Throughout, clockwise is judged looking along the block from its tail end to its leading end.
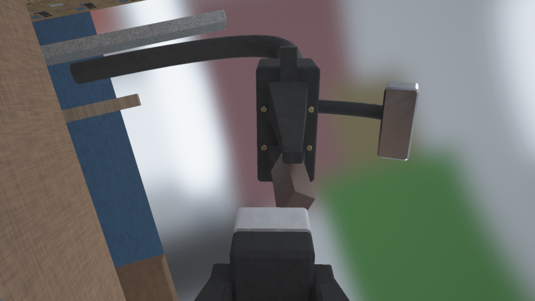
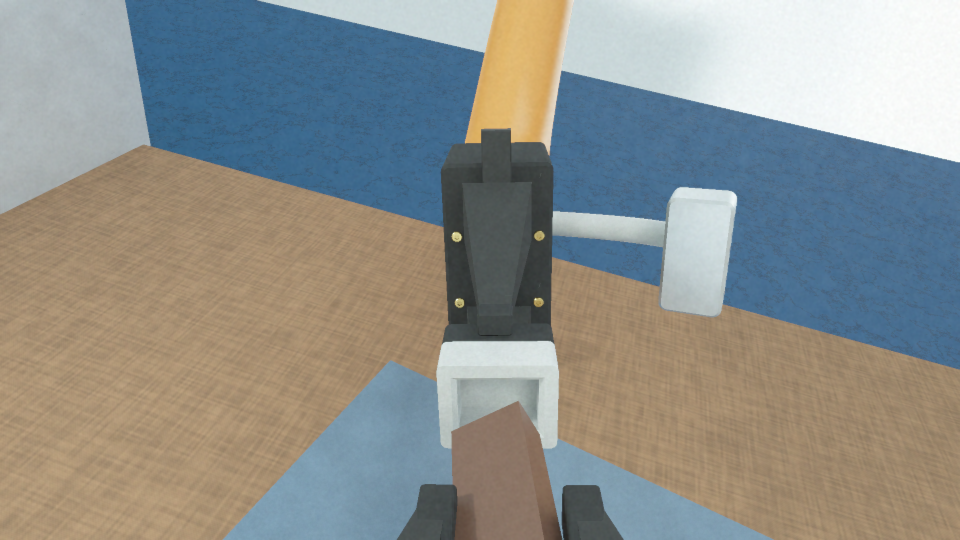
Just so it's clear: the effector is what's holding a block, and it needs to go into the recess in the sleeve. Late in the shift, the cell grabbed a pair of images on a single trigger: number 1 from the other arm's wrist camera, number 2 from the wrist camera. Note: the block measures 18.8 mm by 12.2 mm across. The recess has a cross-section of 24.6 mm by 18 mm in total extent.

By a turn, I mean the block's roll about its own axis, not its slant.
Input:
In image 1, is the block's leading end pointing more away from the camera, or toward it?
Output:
toward

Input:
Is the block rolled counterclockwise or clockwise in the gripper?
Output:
counterclockwise

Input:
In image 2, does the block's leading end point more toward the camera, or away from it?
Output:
away
